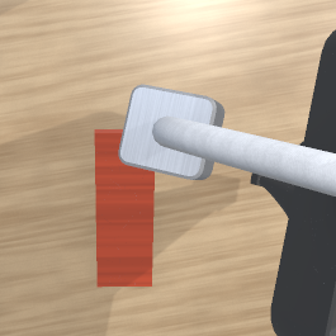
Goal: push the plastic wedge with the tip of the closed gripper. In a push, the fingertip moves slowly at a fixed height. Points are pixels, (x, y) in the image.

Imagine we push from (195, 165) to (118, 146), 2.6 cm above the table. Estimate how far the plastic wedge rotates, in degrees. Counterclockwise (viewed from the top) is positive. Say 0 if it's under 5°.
32
